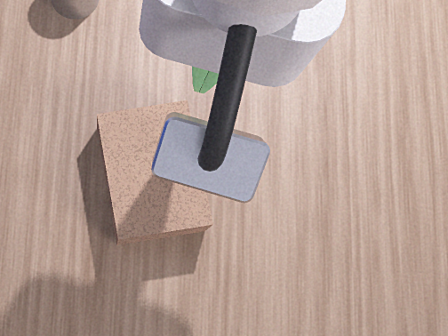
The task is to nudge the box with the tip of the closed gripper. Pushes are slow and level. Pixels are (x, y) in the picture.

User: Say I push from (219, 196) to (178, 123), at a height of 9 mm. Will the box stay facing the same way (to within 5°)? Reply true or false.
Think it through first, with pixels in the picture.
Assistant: In the picture, it goes mostly up.
The center of mass is at (151, 173).
The push's line passes right of the center of mass.
Pushing up, right of the center of mass, turns it counterclockwise.
Answer: false
